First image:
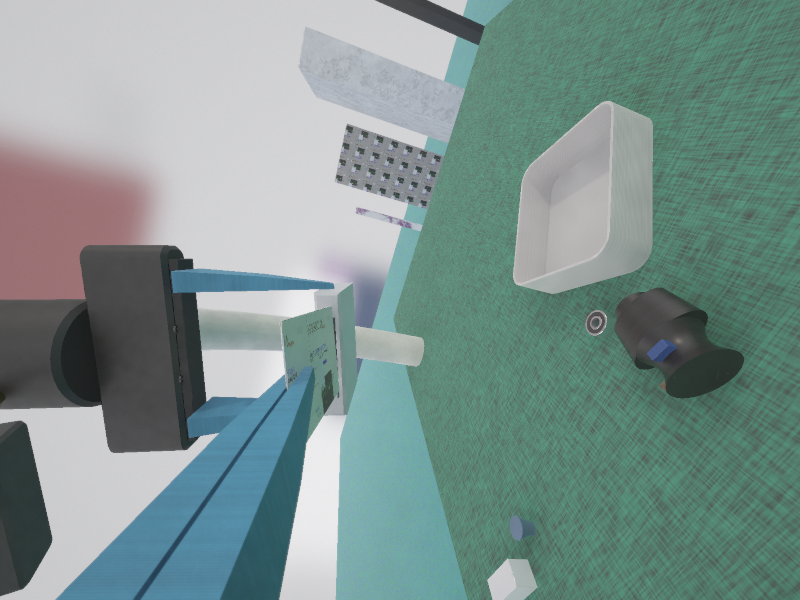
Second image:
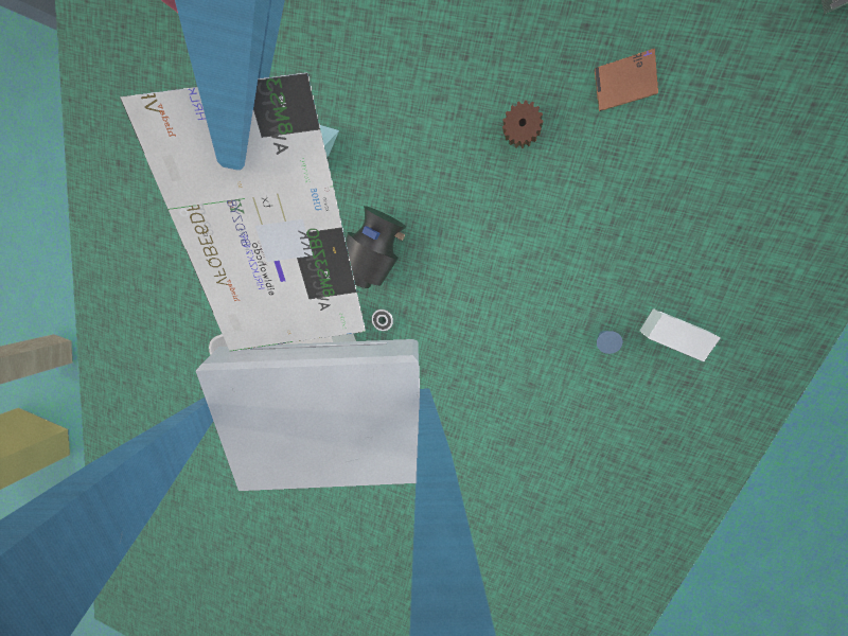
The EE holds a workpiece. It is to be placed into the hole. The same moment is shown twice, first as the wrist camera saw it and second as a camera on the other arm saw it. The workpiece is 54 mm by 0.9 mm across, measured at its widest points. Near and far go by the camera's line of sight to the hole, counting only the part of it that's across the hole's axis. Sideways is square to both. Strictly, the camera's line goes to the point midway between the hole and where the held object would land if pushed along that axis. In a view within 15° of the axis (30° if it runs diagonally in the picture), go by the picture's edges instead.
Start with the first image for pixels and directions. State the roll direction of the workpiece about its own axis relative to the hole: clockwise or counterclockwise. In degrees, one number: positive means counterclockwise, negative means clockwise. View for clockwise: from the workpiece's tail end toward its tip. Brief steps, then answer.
Across its tip, its midline runs from (331, 308) to (338, 388)
Matched to the hole, that would run from (333, 307) to (336, 388)
So it's rolled about 3° counterclockwise
Final answer: 3
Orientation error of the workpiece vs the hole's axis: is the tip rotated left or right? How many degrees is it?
Right, 4°
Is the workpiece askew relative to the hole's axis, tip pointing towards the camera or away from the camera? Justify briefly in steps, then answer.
Tip at (334, 348)
30 mm back along its center line: (323, 358)
If it were straight, that would be at (325, 363)
The difference has a component of 3.3 px towards the camera
At about 1.76 px/mm, that's 3.3 / 1.76 = 1.9 mm
Its tail end leans asin(1.9 / 30) = 4° that way, so its tip points away from the camera
Final answer: Away
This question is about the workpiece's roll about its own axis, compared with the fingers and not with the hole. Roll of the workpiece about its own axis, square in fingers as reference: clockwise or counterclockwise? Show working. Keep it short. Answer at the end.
Across its tip, its midline runs from (331, 308) to (338, 388)
Square in the fingers, that would run from (333, 307) to (336, 388)
So it's rolled about 3° counterclockwise
Final answer: Counterclockwise
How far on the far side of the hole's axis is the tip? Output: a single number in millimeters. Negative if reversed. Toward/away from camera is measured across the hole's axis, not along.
-6.6
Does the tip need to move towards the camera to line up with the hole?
No
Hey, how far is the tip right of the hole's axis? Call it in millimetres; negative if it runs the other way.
-4.0
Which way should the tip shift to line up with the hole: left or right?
Right
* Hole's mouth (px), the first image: (336, 358)
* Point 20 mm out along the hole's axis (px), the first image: (330, 369)
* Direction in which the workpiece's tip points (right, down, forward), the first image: [0.02, -0.07, 1.00]
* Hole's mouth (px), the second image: (318, 346)
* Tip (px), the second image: (298, 341)
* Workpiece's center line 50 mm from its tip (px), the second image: (256, 212)
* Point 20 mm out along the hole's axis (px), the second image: (310, 299)
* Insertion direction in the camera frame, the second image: [0.03, 0.90, 0.43]
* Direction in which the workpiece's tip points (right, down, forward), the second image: [0.12, 0.88, 0.46]
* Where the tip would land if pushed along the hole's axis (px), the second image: (299, 346)
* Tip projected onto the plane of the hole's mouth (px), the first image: (335, 347)
